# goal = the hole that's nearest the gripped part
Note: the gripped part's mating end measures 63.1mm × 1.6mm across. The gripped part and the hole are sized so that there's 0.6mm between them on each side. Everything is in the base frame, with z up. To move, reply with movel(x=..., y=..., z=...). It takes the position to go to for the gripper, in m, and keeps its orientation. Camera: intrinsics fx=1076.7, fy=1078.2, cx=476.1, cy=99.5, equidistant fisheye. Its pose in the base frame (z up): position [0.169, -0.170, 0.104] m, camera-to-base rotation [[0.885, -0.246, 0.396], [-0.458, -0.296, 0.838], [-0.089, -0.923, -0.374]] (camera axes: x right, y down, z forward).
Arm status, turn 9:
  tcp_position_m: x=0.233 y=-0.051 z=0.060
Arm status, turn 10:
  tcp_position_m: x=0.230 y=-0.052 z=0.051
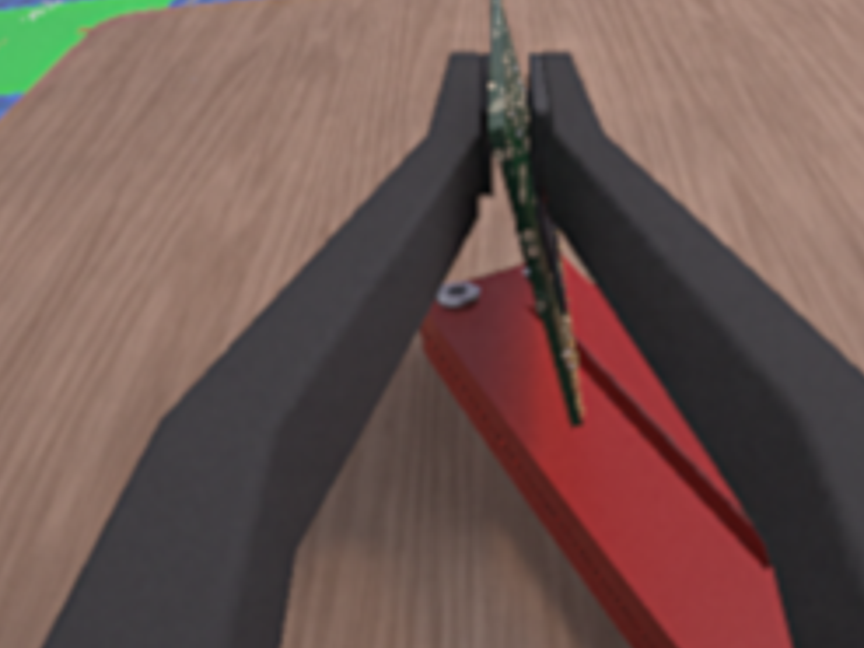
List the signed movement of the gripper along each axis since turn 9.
x=-0.003 y=-0.001 z=-0.009
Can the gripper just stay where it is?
movel(x=0.230, y=-0.052, z=0.051)
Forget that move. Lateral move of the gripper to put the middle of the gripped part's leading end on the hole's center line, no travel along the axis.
movel(x=0.230, y=-0.070, z=0.051)
